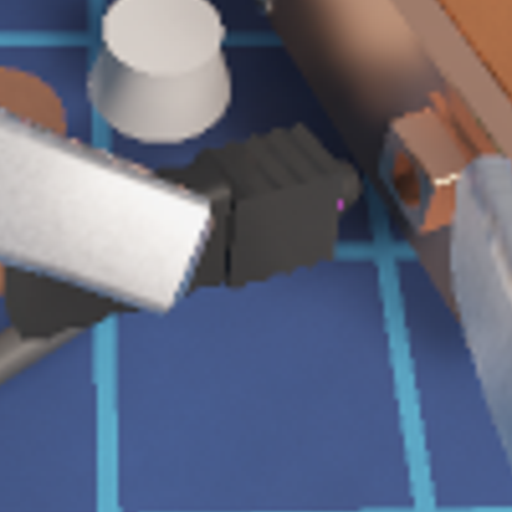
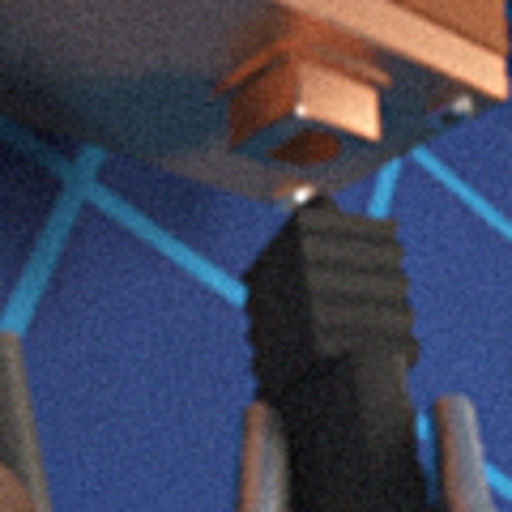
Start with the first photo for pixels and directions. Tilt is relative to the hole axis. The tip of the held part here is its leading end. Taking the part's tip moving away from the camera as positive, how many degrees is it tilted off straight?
6°
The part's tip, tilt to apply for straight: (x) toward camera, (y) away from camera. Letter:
x
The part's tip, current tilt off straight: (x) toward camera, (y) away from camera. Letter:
y
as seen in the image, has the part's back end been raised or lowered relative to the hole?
it's been raised.
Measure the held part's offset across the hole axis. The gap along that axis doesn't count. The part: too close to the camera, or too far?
Too close
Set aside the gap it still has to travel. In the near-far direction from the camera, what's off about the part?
It's too near the camera.
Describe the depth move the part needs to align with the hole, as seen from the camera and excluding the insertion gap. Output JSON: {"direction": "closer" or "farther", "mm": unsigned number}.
{"direction": "farther", "mm": 1.5}
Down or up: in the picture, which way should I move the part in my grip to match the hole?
down
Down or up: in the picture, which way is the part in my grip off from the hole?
up
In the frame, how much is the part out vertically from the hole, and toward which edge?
2.2 mm, toward the top edge
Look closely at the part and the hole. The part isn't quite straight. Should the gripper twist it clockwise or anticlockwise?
clockwise
